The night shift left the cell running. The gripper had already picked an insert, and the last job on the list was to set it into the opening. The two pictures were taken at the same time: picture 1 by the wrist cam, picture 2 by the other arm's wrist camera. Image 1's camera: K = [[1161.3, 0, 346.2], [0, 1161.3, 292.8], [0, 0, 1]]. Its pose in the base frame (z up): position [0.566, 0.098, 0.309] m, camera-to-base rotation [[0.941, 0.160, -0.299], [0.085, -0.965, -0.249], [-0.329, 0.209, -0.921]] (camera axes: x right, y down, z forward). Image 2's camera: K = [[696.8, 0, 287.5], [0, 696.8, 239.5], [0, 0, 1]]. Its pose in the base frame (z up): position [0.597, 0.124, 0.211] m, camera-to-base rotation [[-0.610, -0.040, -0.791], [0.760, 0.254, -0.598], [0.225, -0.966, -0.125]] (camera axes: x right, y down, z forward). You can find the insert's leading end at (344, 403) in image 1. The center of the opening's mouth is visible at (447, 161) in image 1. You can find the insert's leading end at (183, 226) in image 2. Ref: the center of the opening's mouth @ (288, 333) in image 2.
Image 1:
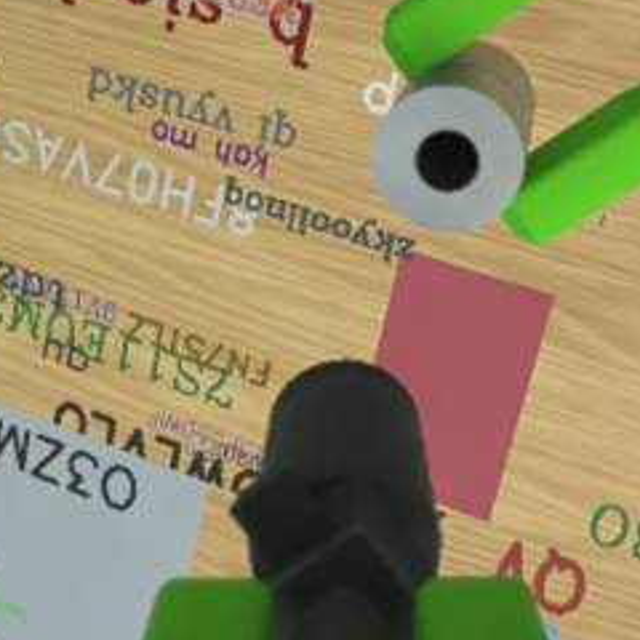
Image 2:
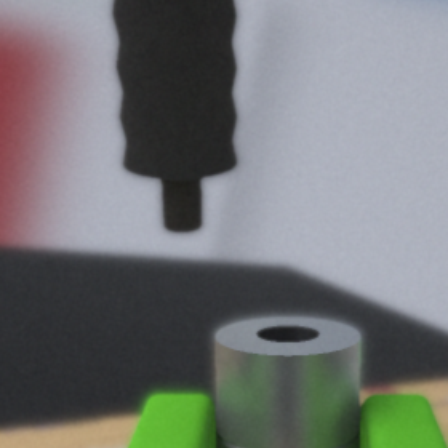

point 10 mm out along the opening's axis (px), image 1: (434, 191)
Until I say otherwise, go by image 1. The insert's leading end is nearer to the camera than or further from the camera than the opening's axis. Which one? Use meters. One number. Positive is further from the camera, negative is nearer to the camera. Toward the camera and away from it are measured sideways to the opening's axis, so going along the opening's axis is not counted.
+0.0262
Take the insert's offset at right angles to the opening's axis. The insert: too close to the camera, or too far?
Too far
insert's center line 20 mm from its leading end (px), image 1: (344, 475)
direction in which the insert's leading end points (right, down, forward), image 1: [0.00, -0.23, 0.97]
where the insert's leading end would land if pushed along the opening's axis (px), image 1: (360, 365)
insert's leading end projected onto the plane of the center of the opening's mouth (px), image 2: (184, 291)
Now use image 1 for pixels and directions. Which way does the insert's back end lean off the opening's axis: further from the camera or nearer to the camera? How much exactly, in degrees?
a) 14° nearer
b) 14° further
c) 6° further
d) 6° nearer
a
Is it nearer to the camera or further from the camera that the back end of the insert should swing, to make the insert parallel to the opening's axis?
further
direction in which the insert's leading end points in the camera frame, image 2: [-0.02, 0.92, 0.39]
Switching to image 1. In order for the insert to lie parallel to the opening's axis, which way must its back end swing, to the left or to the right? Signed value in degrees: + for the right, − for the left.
-7
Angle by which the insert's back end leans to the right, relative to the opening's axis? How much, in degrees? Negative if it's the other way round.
+7
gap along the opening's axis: 0.0091 m
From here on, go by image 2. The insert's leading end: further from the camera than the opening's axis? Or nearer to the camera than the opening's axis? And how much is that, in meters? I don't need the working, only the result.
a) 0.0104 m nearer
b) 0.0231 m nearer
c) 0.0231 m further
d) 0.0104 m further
c
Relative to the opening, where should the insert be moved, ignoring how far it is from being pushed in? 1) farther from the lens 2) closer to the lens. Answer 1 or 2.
2
